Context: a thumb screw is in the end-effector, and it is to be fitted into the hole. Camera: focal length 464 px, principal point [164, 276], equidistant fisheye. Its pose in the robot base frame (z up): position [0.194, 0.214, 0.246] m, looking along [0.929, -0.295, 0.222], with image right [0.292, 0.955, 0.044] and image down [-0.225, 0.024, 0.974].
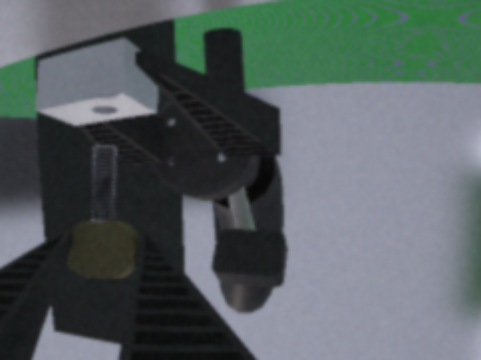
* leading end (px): [104, 147]
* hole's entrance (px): [104, 110]
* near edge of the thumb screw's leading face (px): [104, 145]
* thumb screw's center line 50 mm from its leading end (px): [101, 272]
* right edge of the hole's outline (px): [118, 110]
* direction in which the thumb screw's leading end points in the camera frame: [0.02, -1.00, -0.06]
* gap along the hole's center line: 14.8 mm
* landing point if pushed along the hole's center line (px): [105, 112]
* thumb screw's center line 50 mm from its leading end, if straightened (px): [102, 272]
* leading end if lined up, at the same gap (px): [103, 145]

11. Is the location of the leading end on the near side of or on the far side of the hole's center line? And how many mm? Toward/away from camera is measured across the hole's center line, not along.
Unclear from this view: probably between 1.0 mm to the near side and 10.0 mm to the far side. A closer look or another angle would help.

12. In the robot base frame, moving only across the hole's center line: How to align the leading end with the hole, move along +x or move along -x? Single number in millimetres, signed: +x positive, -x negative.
-3.4

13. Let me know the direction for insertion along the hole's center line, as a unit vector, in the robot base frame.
[0.18, 0.00, -0.98]

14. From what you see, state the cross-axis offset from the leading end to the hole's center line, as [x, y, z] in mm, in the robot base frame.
[-3.4, 1.1, -0.6]
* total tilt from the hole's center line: 1°
